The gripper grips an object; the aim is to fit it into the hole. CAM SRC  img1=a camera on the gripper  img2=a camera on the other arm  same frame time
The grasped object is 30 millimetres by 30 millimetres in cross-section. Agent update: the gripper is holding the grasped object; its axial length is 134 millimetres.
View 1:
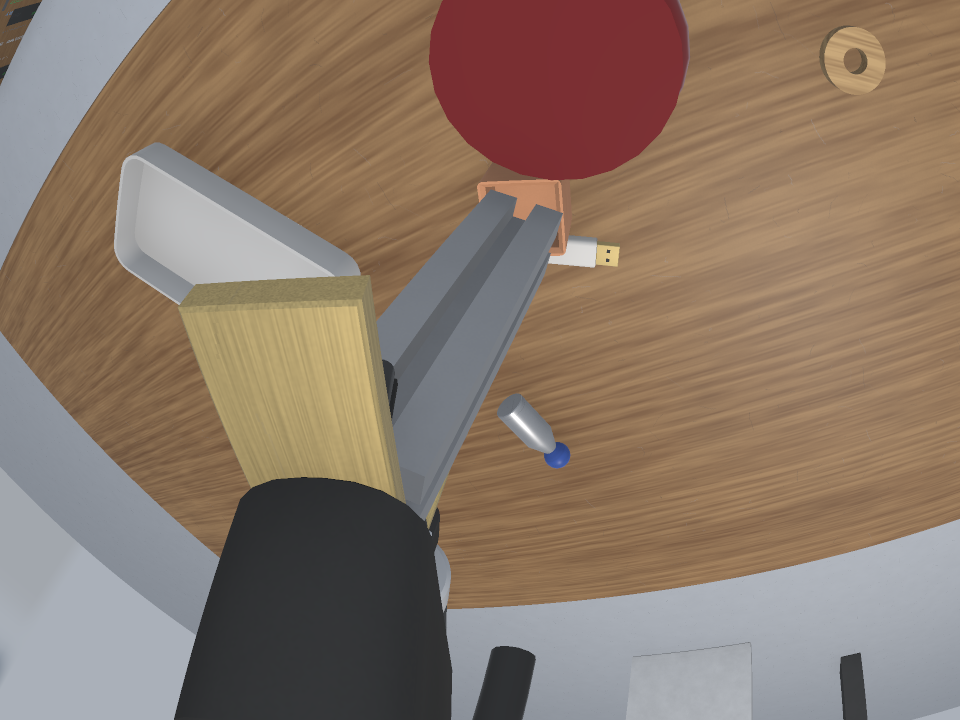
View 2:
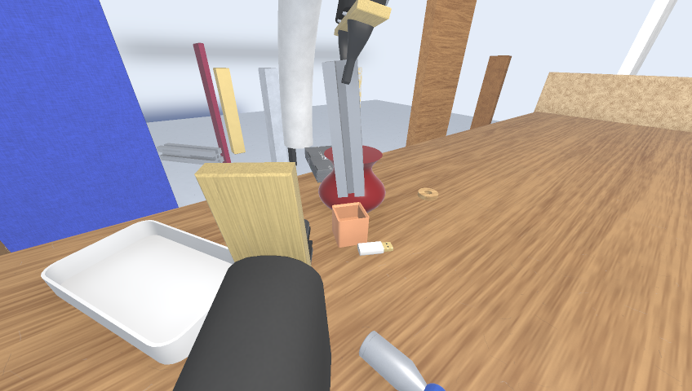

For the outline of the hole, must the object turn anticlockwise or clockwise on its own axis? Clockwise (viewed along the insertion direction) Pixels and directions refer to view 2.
Anticlockwise

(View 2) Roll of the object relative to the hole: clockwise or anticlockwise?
Clockwise

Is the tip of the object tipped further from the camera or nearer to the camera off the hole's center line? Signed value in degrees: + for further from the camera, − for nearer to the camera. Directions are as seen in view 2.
1

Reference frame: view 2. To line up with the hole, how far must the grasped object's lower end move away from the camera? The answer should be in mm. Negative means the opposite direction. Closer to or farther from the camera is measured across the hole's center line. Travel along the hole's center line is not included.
-5.6

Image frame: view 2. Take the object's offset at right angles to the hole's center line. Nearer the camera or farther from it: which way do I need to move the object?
Nearer the camera.

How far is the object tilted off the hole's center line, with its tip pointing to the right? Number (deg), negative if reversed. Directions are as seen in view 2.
6

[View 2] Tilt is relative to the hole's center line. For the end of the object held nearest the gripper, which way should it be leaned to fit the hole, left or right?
right

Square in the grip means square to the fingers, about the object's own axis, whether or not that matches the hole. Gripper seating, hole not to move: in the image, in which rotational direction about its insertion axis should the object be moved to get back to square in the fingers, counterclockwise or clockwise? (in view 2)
Counterclockwise

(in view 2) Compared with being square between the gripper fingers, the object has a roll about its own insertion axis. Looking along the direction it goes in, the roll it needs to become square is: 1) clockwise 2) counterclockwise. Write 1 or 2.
2
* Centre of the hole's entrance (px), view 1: (522, 219)
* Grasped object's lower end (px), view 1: (518, 233)
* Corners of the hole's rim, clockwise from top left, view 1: (484, 188), (554, 186), (558, 249), (492, 250)
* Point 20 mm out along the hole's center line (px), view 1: (514, 238)
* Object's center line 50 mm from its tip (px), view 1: (478, 295)
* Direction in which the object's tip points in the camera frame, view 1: [0.33, -0.60, 0.73]
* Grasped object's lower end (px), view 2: (351, 190)
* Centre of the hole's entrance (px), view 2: (349, 211)
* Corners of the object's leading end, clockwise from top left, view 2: (340, 185), (364, 184), (364, 196), (338, 197)
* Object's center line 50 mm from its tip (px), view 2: (348, 149)
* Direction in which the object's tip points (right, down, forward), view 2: [0.09, 0.85, 0.51]
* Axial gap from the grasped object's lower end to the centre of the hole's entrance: 25.7 mm
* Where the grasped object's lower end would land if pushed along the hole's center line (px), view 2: (351, 208)
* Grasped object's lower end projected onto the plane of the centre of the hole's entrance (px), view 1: (527, 209)

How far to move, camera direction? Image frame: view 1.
5.7 mm away from the camera.
